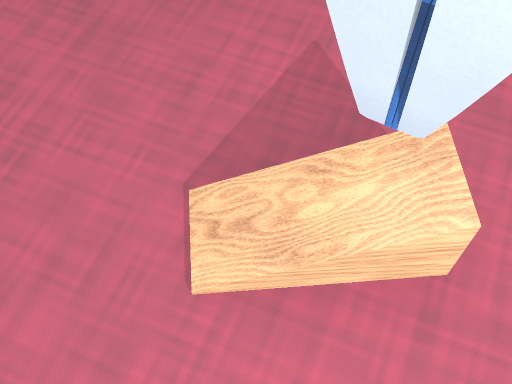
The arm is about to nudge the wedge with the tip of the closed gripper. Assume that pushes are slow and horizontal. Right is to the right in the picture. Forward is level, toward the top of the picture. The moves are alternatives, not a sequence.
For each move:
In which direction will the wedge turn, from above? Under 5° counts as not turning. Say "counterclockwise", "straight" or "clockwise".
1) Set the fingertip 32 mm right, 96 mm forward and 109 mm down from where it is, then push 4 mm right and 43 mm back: clockwise
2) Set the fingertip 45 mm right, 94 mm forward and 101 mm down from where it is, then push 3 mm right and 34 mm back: clockwise
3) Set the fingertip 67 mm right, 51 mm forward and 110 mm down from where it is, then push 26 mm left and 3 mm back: straight
